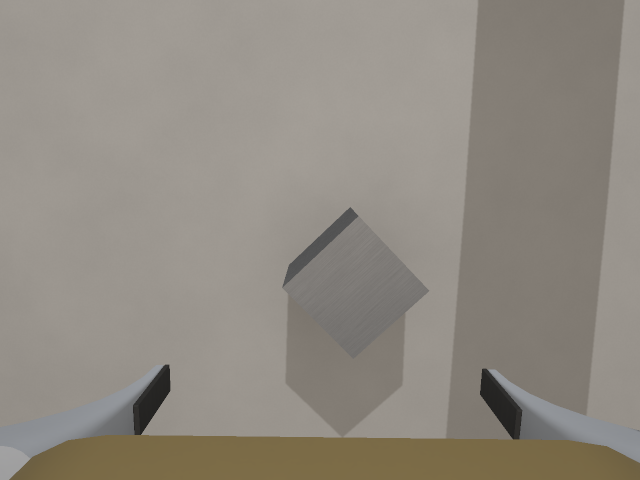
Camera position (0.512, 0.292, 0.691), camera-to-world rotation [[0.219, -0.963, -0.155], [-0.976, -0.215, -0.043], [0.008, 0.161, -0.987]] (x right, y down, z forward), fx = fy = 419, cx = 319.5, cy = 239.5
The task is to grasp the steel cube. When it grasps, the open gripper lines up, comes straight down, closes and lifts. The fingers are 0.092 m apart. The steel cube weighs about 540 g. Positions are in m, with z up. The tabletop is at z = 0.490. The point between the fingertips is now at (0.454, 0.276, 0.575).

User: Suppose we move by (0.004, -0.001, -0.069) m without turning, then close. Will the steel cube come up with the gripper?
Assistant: No

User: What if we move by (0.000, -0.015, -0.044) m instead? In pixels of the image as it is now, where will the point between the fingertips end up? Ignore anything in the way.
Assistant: (360, 333)

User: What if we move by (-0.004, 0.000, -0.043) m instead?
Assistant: (321, 336)
